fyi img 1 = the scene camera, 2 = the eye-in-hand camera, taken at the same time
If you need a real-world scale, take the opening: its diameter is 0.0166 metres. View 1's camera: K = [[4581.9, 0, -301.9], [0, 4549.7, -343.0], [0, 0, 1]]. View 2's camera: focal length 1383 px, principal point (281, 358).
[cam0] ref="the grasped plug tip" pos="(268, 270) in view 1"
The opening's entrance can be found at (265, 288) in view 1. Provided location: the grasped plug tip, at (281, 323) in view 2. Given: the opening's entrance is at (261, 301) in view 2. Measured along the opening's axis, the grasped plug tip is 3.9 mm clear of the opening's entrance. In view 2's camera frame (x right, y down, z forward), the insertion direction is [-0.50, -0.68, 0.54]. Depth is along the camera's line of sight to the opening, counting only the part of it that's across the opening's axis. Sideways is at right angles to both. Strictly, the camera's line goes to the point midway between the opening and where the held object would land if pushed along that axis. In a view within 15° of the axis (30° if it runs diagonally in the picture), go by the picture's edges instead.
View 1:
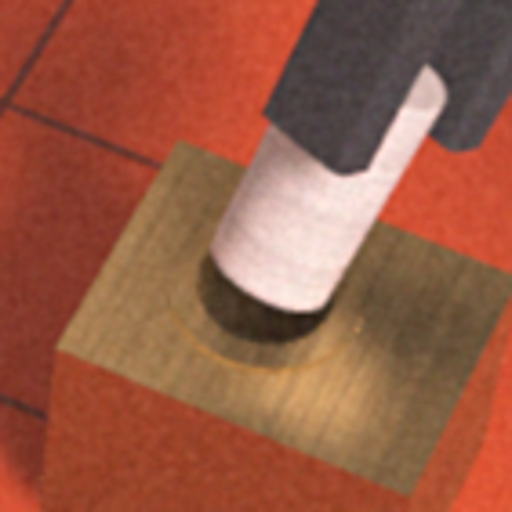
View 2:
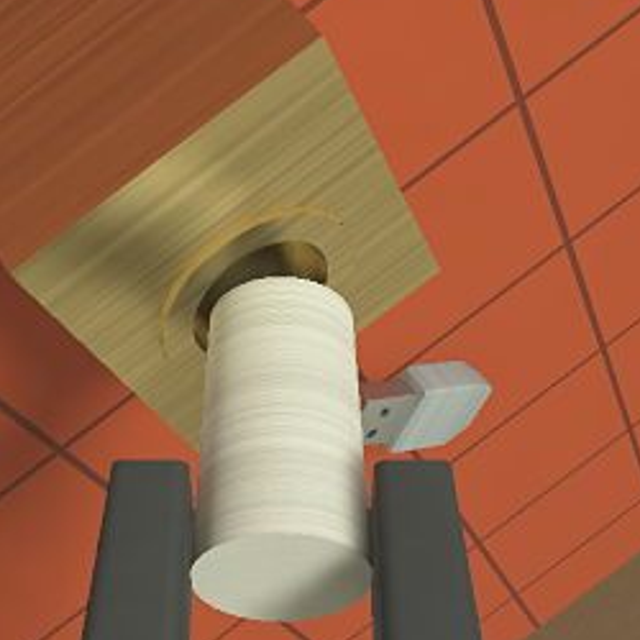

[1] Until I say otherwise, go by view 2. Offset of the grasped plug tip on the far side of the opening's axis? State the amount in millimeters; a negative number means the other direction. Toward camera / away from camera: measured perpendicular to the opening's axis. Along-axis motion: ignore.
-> 0

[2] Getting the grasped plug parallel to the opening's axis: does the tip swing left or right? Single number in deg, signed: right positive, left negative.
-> -28

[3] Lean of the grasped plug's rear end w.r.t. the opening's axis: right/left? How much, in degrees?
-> 28° left
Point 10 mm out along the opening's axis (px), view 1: (273, 237)
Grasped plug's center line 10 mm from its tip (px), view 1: (304, 203)
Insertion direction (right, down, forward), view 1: [-0.01, 0.70, 0.71]
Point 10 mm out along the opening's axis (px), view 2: (309, 364)
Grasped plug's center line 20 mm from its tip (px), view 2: (281, 485)
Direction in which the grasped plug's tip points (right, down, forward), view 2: [0.00, -0.79, 0.61]
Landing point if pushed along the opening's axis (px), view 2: (263, 299)
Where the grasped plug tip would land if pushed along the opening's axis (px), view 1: (265, 290)
